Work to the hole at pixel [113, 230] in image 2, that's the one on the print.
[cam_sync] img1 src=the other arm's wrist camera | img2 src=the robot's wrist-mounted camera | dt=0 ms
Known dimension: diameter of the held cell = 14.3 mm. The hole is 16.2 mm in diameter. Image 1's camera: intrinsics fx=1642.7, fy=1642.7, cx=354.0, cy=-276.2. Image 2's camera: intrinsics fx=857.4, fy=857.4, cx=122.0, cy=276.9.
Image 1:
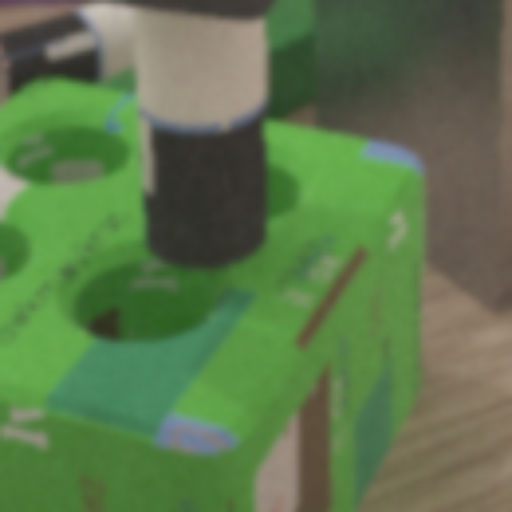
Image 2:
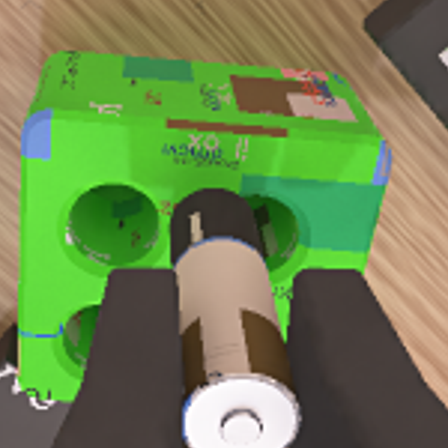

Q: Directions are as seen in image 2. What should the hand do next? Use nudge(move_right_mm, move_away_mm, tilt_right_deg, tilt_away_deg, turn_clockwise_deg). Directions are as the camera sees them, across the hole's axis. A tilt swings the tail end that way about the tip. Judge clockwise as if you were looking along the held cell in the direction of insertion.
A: nudge(-16.6, 1.7, 0, 0, 0)
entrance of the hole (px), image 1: (237, 181)
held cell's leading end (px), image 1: (206, 236)
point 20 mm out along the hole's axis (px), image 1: (233, 34)
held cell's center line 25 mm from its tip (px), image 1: (200, 38)
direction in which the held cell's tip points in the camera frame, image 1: [0.00, 0.96, 0.27]
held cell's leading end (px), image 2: (211, 225)
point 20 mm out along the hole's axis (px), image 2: (109, 292)
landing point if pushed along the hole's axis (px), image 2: (210, 217)
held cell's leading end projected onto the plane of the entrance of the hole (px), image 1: (207, 257)
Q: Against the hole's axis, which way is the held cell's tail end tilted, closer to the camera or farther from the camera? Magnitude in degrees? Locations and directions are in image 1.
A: 0°
